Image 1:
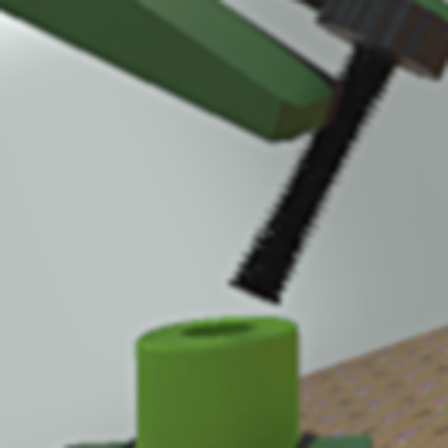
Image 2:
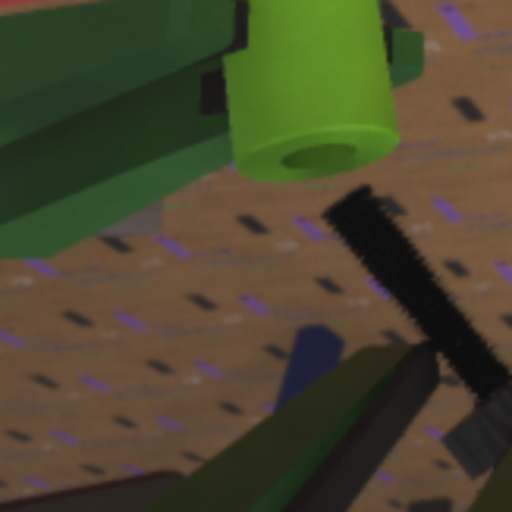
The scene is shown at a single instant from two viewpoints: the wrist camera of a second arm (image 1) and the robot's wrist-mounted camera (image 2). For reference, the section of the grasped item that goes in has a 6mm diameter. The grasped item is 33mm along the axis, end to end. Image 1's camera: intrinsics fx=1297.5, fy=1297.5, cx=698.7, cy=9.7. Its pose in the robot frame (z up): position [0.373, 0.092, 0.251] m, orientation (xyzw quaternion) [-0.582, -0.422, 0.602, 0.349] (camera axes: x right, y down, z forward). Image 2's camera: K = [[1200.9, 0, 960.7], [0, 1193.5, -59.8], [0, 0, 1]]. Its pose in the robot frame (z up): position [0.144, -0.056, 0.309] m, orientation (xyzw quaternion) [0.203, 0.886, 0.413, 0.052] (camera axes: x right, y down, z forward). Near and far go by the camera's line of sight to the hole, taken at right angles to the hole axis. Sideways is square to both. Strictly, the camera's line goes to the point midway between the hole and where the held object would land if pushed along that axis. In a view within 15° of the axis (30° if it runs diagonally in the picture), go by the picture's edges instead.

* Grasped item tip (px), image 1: (253, 294)

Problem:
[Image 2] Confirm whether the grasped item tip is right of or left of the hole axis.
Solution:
Right

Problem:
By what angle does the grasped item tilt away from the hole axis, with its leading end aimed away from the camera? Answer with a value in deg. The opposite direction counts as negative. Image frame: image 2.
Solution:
-8

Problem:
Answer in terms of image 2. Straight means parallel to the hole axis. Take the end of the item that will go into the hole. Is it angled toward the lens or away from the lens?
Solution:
Toward the lens
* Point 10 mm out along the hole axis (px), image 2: (331, 246)
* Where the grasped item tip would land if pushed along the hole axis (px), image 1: (253, 333)

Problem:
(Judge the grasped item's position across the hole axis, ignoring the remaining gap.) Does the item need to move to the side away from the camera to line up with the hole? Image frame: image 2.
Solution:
No

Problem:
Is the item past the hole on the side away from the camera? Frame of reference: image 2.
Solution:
Yes
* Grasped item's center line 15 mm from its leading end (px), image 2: (429, 305)
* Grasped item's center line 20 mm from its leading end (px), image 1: (346, 113)
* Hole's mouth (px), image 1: (218, 329)
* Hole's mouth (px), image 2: (319, 156)
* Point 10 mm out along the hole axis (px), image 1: (217, 230)
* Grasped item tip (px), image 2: (344, 199)
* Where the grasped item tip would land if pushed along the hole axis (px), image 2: (339, 166)

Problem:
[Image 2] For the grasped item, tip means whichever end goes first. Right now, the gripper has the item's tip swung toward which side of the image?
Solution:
Left

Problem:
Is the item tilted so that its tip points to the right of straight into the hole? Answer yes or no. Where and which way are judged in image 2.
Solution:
no
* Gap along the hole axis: 3.9 mm

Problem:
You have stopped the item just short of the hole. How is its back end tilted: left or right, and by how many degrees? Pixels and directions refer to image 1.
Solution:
Right, 28°

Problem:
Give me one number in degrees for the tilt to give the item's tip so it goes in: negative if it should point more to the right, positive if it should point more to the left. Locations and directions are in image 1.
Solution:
-28°
